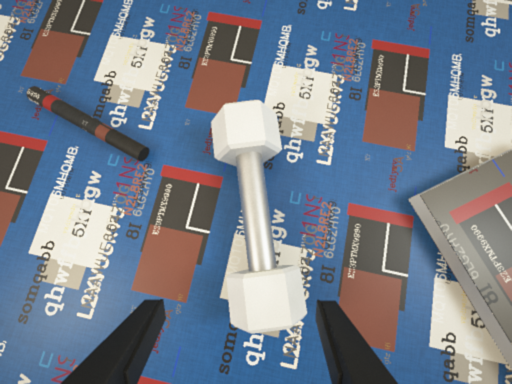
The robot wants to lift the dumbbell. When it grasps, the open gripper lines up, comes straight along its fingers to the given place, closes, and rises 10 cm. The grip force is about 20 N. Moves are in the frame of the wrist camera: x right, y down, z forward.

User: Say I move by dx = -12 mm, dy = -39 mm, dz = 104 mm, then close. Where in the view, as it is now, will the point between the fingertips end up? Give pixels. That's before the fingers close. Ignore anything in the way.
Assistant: (233, 213)

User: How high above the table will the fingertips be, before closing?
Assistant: 24 mm

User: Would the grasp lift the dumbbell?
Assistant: Yes.

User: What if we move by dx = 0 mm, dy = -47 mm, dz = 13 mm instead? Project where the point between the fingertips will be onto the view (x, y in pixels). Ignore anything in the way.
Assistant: (241, 213)

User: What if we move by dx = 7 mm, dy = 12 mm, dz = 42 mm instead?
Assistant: (254, 299)

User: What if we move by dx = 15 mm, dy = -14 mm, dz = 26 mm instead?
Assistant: (267, 266)

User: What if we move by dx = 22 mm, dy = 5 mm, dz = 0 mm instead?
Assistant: (283, 318)

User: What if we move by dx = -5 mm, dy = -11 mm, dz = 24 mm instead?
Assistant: (233, 271)

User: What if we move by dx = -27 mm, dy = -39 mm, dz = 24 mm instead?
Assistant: (195, 224)
